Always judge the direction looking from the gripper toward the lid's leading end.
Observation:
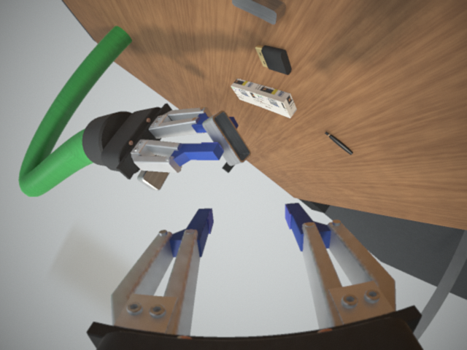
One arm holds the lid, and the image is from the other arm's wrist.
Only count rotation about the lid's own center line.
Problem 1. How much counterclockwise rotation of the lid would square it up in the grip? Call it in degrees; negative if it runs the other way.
-17
